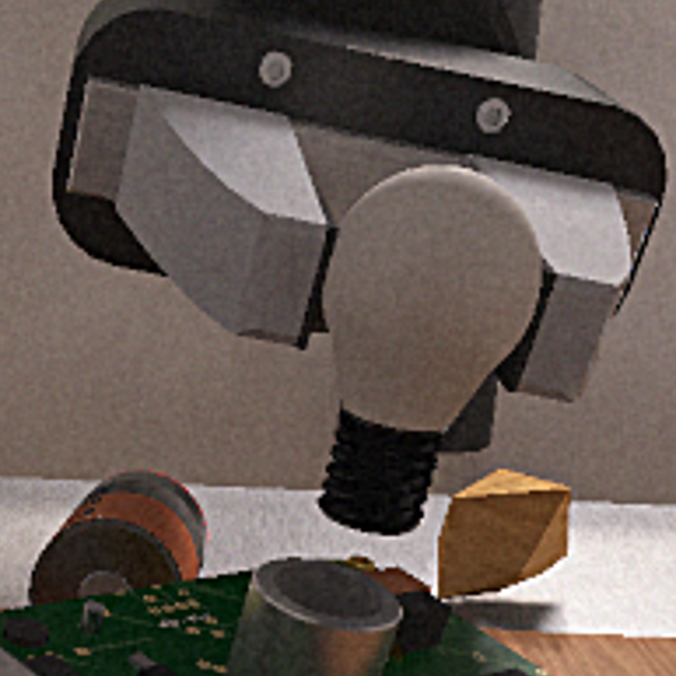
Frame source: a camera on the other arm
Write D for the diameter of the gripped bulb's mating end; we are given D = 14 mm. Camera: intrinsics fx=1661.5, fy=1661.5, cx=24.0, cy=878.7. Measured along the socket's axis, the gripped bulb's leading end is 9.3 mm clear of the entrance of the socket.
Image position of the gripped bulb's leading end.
[368, 515]
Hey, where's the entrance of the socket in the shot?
[328, 591]
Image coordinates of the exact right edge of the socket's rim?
[382, 607]
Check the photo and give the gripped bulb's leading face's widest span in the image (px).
103 px
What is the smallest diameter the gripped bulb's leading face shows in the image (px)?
35 px
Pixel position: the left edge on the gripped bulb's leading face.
[317, 504]
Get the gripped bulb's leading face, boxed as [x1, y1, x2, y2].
[317, 496, 418, 536]
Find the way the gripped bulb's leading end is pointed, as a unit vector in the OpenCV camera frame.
[-0.13, 0.82, 0.55]
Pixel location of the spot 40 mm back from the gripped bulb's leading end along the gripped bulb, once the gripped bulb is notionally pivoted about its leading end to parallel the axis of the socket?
[469, 200]
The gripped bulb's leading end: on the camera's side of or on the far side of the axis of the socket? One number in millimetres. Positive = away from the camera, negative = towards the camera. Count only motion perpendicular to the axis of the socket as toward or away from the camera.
5.5
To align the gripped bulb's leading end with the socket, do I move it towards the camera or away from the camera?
Towards
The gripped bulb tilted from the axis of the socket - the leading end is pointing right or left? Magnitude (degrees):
Right, 3°
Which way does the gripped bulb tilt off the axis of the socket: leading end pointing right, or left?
Right
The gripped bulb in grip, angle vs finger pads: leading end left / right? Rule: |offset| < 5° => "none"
none
